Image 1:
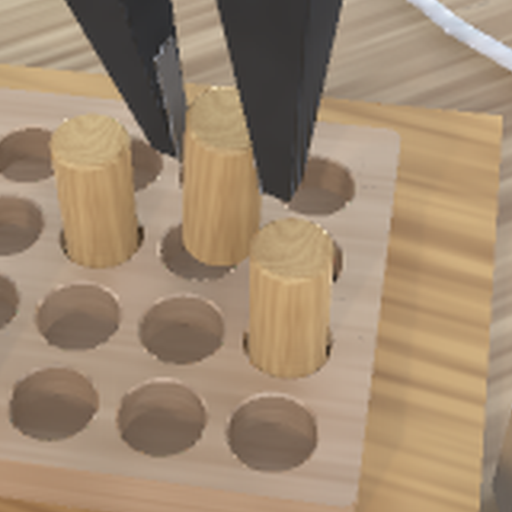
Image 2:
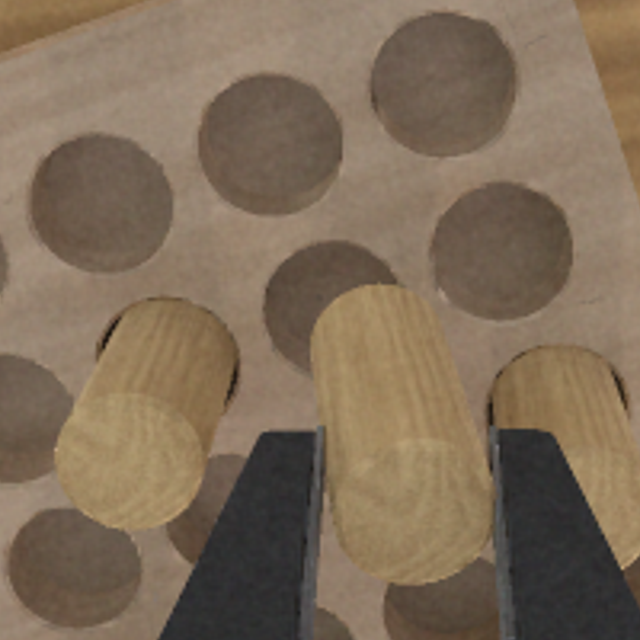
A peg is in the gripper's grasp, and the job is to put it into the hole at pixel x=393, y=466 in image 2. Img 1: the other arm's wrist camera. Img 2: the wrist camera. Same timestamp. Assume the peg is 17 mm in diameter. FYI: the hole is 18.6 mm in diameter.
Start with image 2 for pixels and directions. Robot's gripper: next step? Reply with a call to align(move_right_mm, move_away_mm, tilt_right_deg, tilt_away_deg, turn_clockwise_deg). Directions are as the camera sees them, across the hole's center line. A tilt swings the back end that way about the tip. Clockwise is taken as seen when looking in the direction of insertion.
align(2.6, 20.6, -7, -5, 0)
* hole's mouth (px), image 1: [182, 328]
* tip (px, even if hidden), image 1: [219, 235]
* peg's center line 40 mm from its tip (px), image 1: [228, 124]
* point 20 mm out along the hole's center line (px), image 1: [178, 270]
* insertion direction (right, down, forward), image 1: [0.02, 0.62, 0.79]
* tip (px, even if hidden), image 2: [376, 343]
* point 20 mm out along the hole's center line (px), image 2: [391, 533]
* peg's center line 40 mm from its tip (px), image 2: [414, 506]
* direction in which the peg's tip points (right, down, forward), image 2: [-0.11, -0.36, 0.93]
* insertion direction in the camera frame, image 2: [0.01, -0.28, 0.96]
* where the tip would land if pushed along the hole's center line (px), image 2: [378, 321]
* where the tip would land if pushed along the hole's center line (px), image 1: [220, 261]
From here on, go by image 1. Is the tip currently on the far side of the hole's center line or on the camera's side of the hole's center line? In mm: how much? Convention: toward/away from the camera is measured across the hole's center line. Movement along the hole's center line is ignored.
far side, 18.7 mm
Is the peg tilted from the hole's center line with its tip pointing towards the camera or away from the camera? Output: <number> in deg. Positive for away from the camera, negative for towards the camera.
+8
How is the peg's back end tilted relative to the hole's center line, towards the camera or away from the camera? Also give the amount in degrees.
towards, 8°
